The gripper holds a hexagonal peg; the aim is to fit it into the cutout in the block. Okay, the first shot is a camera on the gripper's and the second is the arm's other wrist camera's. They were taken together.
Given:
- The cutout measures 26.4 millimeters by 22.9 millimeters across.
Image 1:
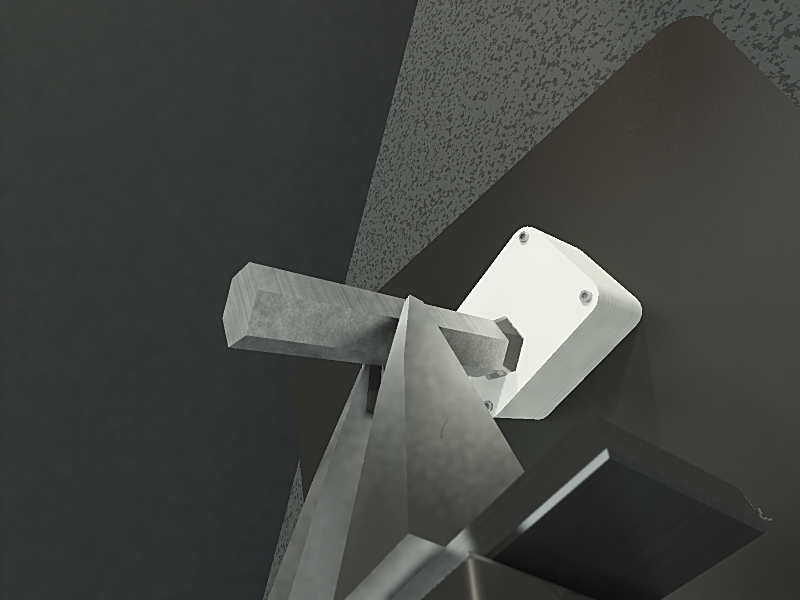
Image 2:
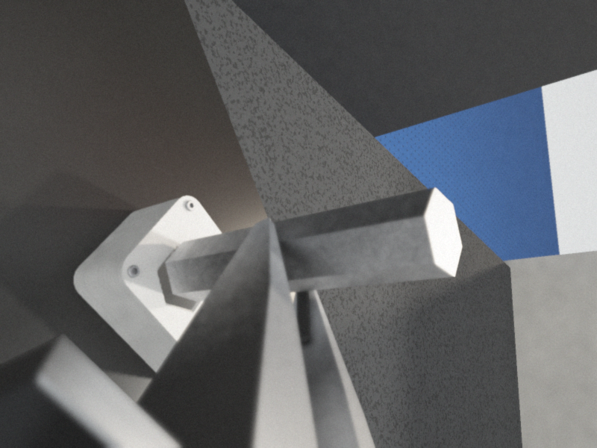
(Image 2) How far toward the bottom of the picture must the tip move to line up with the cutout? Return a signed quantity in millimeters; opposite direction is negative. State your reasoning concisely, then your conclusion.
Tip at (189, 271), cutout at (184, 279)
Gap along the axis ≈ 4.3 mm
Pushed straight in, it lands at (183, 272)
Its miss has a component of 6.7 px toward the top of the picture
Scale that way ≈ 2.43 px/mm
Offset = 6.7 / 2.43 = 2.8 mm
Final answer: 2.8
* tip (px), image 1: (485, 348)
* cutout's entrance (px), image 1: (497, 348)
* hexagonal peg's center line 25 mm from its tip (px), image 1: (443, 341)
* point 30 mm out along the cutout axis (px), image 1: (447, 338)
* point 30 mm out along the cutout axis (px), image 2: (236, 271)
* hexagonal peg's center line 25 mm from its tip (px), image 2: (233, 264)
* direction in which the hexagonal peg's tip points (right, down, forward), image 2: [-0.78, 0.16, 0.61]
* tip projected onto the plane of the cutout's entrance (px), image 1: (491, 350)
